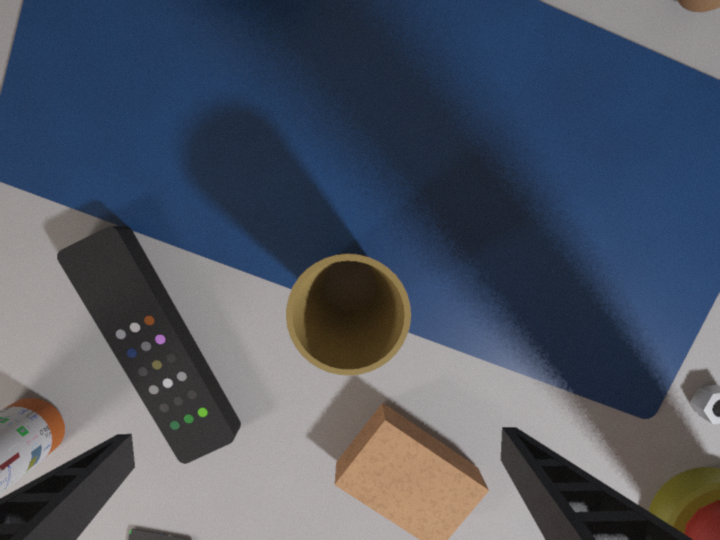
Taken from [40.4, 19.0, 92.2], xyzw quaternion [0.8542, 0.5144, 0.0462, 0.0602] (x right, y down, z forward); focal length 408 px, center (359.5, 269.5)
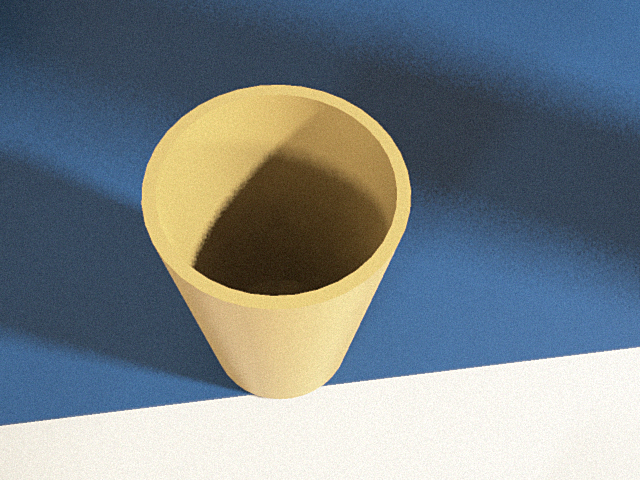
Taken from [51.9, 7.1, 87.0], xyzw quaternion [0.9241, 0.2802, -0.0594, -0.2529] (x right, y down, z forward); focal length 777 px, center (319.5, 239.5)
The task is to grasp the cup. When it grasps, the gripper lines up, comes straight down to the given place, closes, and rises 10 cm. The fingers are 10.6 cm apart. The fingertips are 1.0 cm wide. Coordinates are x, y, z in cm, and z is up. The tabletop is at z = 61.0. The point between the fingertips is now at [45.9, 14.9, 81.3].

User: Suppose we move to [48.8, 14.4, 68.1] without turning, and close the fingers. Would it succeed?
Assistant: No.

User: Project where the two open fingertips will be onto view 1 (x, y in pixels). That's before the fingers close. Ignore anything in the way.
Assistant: [264, 367] and [436, 364]

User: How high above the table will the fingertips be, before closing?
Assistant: 7.1 cm
